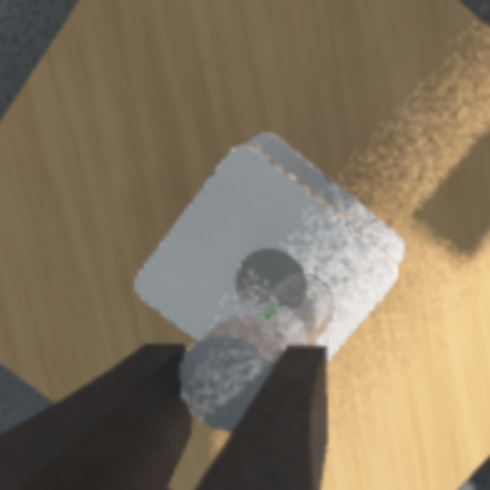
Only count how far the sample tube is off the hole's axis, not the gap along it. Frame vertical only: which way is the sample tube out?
Toward the bottom
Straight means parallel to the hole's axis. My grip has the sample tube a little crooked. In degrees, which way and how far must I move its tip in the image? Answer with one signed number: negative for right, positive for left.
5.5°
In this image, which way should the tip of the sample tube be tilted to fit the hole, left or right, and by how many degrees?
Left, 5.5 degrees
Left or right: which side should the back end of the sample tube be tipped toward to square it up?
Right
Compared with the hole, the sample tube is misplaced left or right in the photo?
Right
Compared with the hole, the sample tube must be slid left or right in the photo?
Left
